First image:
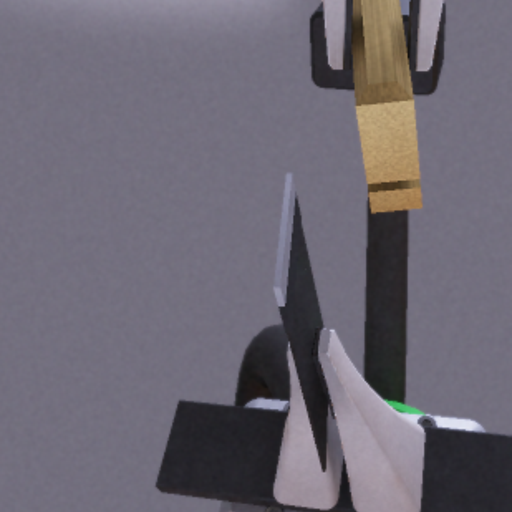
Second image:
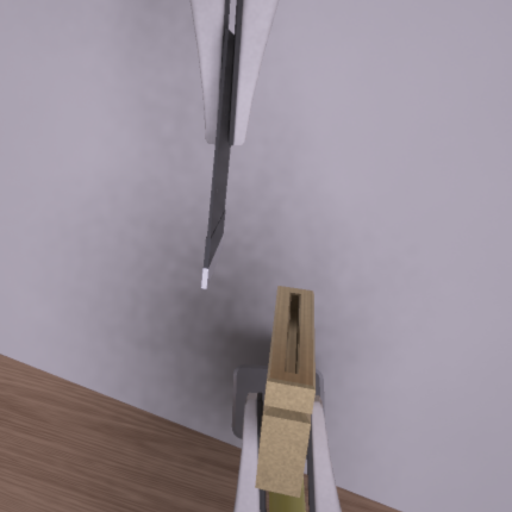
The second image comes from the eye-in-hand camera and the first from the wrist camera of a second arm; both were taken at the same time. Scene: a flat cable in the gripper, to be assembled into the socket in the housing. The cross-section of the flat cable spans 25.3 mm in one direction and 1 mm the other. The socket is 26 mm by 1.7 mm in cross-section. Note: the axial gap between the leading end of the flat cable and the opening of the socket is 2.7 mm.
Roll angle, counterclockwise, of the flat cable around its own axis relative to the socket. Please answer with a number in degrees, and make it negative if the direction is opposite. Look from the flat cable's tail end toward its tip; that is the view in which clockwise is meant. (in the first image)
1
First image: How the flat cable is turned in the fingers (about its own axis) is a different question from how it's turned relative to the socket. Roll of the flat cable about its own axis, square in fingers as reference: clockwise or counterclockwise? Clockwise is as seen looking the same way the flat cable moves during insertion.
clockwise
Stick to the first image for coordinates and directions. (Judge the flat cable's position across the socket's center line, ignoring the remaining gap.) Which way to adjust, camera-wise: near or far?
Far.
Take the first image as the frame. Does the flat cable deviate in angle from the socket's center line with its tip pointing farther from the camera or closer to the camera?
farther
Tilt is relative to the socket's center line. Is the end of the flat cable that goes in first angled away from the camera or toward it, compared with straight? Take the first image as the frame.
away
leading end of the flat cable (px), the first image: (283, 225)
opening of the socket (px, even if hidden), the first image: (389, 137)
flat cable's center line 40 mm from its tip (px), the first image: (320, 382)
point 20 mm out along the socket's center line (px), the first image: (398, 214)
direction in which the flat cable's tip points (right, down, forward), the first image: [-0.15, -0.81, -0.57]
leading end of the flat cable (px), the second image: (212, 267)
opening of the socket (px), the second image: (293, 328)
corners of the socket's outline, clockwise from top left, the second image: (291, 293), (299, 294), (297, 372), (286, 370)
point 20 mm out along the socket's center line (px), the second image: (306, 227)
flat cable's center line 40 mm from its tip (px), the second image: (230, 77)
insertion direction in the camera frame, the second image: [-0.04, 0.95, 0.30]
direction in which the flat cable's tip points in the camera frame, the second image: [-0.08, 0.98, 0.18]
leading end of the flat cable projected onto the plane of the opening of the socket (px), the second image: (211, 278)
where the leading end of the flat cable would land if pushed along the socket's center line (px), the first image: (280, 214)
